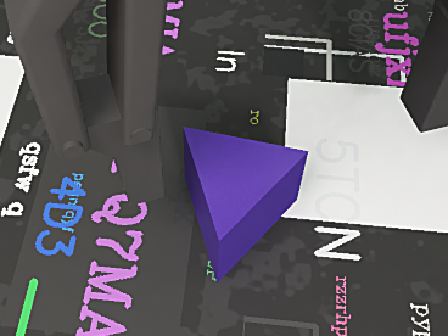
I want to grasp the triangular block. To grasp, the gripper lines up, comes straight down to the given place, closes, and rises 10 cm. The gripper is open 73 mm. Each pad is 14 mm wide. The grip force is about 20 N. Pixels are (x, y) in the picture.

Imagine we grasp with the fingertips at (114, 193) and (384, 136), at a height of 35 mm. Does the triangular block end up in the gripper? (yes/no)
no
